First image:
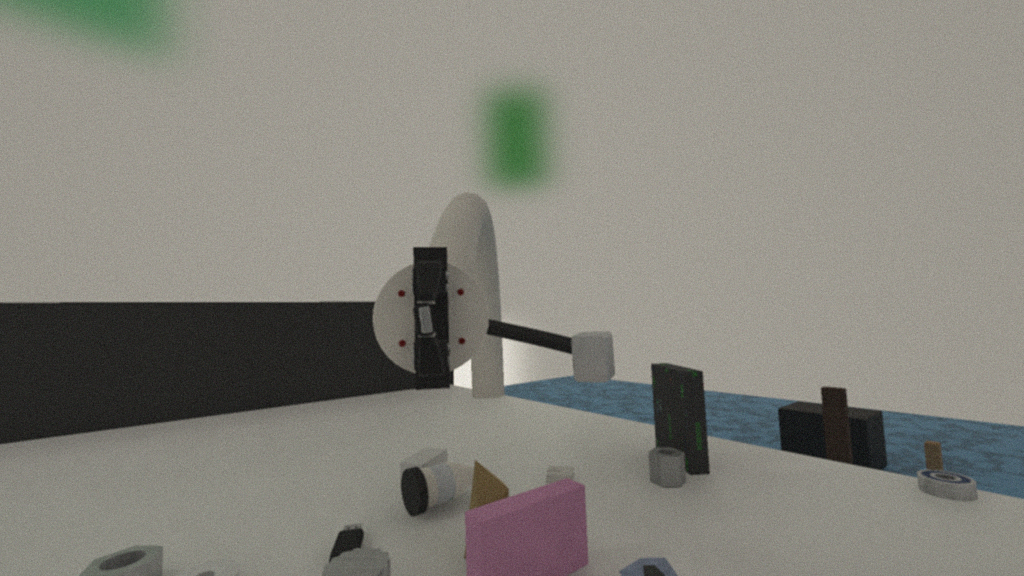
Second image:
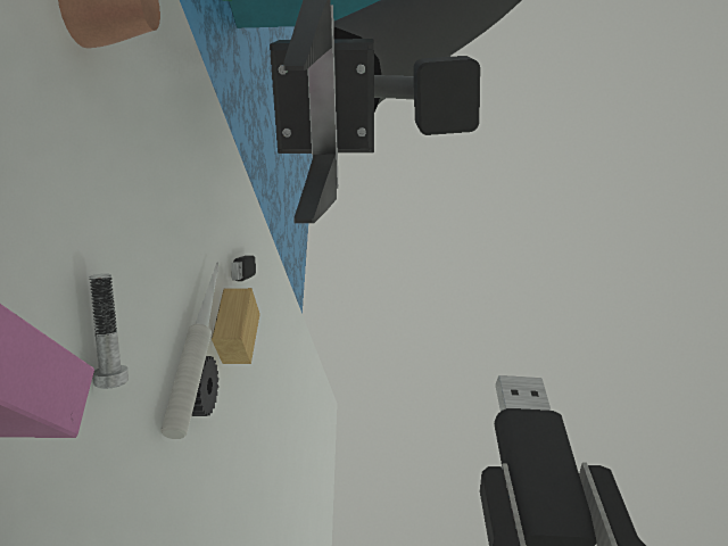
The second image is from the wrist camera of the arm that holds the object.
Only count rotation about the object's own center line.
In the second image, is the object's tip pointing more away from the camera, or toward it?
away
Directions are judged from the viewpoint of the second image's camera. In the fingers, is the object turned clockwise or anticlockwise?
clockwise
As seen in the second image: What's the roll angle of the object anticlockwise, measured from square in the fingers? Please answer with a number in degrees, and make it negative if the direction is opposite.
-7.0
